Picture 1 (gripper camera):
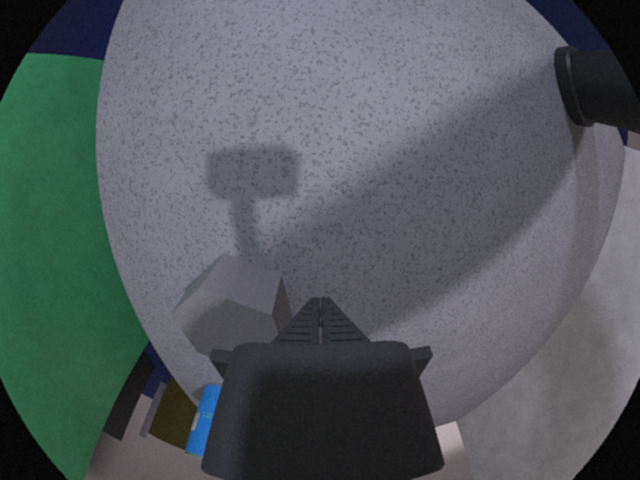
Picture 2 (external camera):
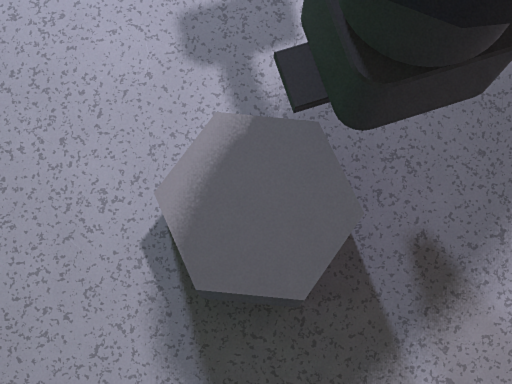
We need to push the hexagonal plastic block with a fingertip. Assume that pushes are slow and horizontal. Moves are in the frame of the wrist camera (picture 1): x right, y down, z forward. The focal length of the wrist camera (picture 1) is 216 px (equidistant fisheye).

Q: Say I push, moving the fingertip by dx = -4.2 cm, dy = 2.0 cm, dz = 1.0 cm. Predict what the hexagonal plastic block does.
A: It slides along with almost no turn.

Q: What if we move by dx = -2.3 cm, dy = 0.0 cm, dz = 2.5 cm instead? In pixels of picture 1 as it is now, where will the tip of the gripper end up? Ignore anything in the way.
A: (286, 289)

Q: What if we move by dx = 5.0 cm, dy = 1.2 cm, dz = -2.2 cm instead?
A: (416, 329)
